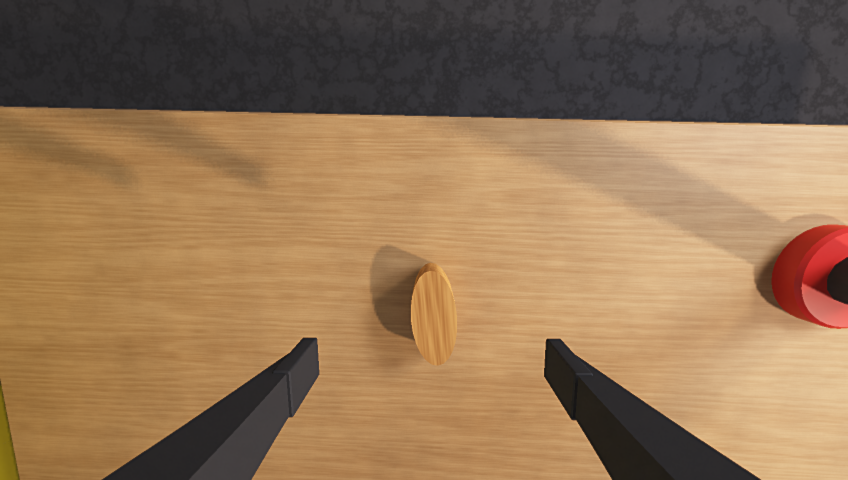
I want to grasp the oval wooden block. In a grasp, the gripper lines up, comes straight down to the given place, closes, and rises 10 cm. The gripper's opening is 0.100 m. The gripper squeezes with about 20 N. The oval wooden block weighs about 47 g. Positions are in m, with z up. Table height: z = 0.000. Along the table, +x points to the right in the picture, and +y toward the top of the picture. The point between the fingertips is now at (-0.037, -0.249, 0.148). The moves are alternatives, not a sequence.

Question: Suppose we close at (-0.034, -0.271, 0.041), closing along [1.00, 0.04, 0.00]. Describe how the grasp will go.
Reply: The fingers miss it, and close on air.

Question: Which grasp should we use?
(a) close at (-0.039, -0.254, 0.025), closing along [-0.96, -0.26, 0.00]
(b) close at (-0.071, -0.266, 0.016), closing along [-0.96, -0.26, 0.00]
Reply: (a)

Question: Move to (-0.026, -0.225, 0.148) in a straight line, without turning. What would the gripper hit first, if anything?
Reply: Nothing

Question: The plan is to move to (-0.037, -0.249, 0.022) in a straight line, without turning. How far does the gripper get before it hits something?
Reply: All the way

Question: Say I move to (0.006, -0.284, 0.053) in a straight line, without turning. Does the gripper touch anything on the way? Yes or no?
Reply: No

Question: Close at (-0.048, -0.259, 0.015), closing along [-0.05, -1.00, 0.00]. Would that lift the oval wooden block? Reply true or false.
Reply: false

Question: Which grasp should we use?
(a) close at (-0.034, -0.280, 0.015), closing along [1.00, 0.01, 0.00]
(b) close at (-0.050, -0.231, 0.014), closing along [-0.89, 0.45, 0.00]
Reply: (a)

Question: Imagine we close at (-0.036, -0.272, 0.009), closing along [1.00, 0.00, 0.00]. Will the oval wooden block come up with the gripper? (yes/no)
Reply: yes
